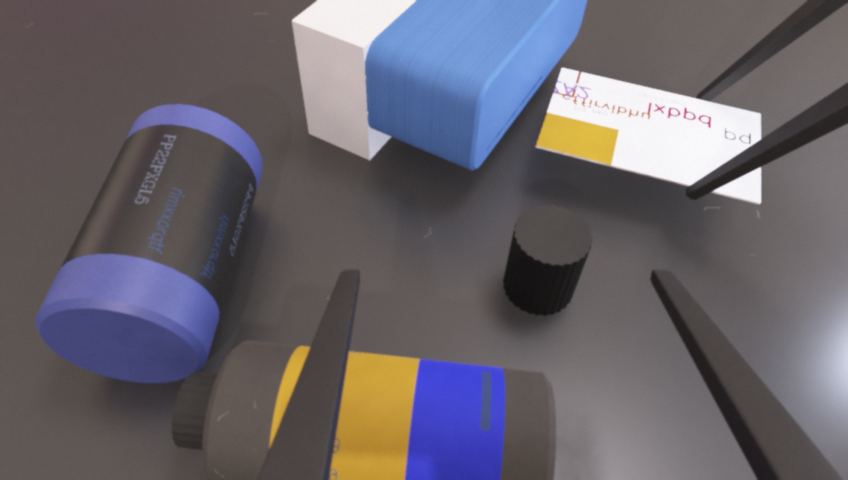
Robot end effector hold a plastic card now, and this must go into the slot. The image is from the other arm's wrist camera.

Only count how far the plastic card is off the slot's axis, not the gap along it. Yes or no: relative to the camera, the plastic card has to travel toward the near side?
Yes

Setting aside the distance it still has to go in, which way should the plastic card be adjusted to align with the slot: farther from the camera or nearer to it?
Nearer

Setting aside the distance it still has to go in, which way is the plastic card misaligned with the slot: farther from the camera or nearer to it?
Farther

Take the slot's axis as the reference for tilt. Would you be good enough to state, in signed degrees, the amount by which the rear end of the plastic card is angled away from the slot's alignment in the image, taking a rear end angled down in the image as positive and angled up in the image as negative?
-7°

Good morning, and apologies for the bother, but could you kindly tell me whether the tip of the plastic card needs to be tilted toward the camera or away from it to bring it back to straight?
Away

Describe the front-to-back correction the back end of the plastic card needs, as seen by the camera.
Leaning toward the camera

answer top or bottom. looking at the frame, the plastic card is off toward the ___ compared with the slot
top

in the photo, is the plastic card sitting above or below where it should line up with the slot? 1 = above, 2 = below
1
